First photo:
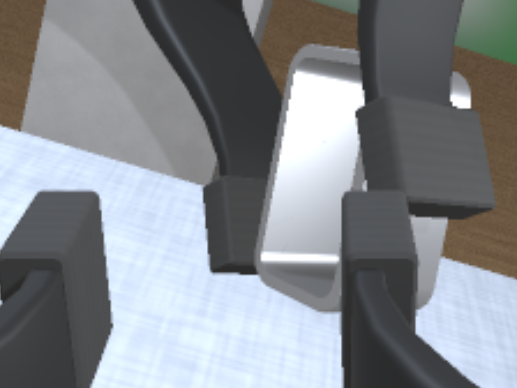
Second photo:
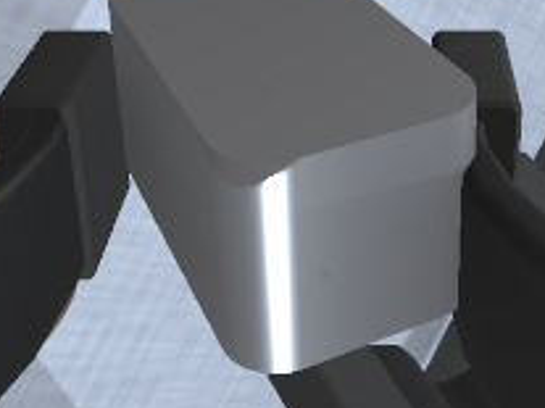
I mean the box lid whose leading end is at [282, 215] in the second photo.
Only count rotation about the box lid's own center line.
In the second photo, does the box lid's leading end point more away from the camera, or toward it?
Away
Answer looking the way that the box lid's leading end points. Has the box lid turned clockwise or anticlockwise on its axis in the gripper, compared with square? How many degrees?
Anticlockwise, 28°
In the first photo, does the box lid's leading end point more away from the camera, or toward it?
Toward
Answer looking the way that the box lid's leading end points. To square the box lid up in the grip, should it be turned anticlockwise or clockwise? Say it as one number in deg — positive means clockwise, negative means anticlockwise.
28
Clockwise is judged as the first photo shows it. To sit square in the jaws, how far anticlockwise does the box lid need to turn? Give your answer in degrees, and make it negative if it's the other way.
28
